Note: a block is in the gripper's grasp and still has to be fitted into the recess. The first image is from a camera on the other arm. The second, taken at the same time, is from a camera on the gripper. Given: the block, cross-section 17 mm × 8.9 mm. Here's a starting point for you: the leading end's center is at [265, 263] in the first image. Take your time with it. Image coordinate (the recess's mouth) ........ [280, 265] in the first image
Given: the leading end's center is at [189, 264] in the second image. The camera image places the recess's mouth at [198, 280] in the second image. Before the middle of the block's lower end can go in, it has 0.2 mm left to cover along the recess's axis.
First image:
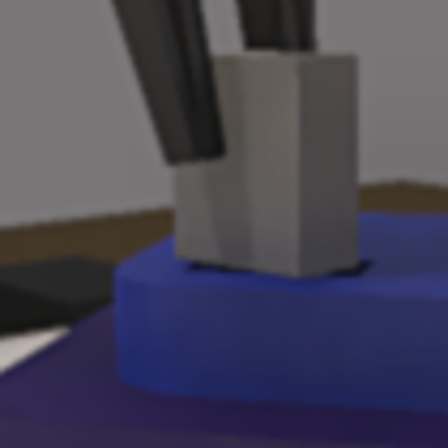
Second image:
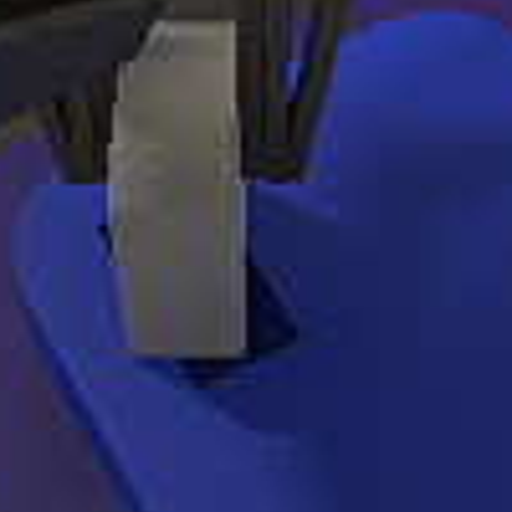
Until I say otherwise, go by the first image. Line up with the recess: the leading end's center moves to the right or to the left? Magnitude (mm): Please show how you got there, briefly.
Leading end at [265, 263], recess at [280, 265]
Gap along the axis ≈ 0.2 mm
Pushed straight in, it lands at [265, 264]
Its miss has a component of 15.6 px to the left
Scale that way ≈ 9.94 px/mm
Offset = 15.6 / 9.94 = 1.6 mm
Answer: 1.6 mm right
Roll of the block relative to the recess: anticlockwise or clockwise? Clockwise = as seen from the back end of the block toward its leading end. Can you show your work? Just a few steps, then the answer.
Across its leading end, its midline runs from [205, 253] to [329, 273]
Matched to the recess, that would run from [184, 260] to [348, 266]
So it's rolled about 29° clockwise
Answer: Clockwise
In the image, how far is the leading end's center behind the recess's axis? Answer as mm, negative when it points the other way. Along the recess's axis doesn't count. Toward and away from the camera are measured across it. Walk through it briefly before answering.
The first image: leading end at [265, 263], recess at [280, 265]
The second image: leading end at [189, 264], recess at [198, 280]
Let g be the gap along the axis, d the offset away from the first image's camera, and s the offset to the right in the first image
s ≈ -1.6 mm
In the first image it looks 0.2 mm out along the axis: 0.98 g + 0.18 d = 0.2
In the second image it looks -0.6 mm across the axis (right is positive): 0.8 d + 0.6 s = -0.6
Solving: g = 0.1 mm, d = 0.4 mm
Answer: 0.4
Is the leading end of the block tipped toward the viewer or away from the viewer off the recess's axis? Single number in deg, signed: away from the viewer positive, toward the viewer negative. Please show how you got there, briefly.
If it were straight, the block would be seen about 80° from end-on
It's seen about 80° from end-on
Its back end leans 80 - 80 = 0°
Answer: 0
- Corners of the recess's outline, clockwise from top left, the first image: [182, 270], [208, 254], [375, 260], [359, 277]
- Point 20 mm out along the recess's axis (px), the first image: [278, 64]
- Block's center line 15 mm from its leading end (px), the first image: [263, 113]
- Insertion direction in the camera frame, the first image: [0.04, 0.98, 0.20]
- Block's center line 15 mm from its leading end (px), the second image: [179, 159]
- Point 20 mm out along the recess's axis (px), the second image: [186, 136]
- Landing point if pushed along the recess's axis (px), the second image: [189, 265]
